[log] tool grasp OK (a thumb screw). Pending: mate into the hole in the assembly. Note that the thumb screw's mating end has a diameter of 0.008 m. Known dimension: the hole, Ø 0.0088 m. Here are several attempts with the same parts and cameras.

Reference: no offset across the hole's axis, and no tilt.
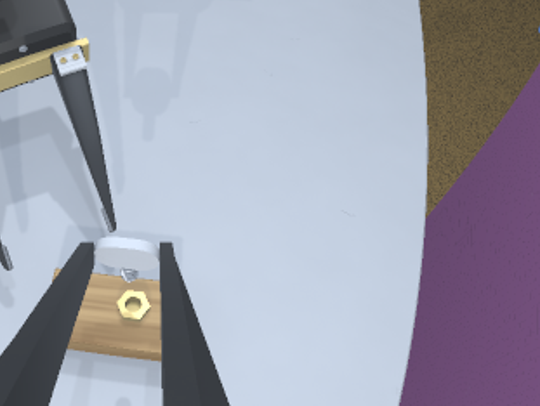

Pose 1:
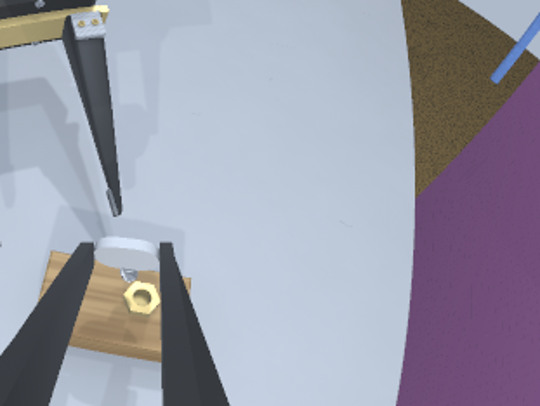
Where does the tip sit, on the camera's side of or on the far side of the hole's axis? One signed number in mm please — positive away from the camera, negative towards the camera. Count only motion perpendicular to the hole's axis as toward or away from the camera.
3.0

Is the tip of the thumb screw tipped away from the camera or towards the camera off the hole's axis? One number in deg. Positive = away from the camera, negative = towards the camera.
4

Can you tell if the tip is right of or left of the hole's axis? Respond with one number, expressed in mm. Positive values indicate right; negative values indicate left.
-9.1
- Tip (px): (129, 274)
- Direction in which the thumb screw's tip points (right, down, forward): [0.00, 0.54, 0.84]
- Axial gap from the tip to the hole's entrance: 11.9 mm

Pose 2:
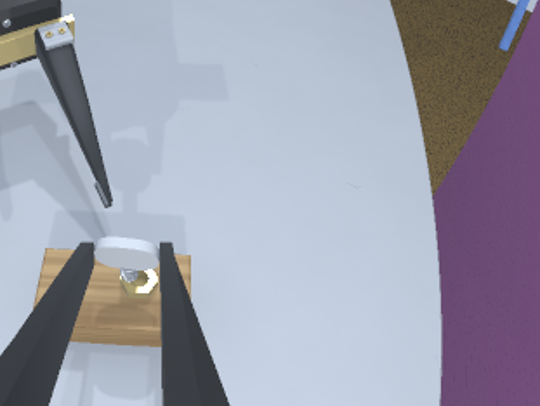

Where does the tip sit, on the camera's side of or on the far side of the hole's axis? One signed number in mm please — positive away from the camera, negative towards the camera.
0.9

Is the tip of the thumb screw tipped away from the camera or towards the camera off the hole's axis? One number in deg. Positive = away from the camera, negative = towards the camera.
6

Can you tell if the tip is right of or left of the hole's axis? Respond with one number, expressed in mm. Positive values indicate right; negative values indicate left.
-4.1
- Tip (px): (129, 274)
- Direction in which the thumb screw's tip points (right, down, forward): [0.00, 0.54, 0.84]
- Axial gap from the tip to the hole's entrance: 2.5 mm
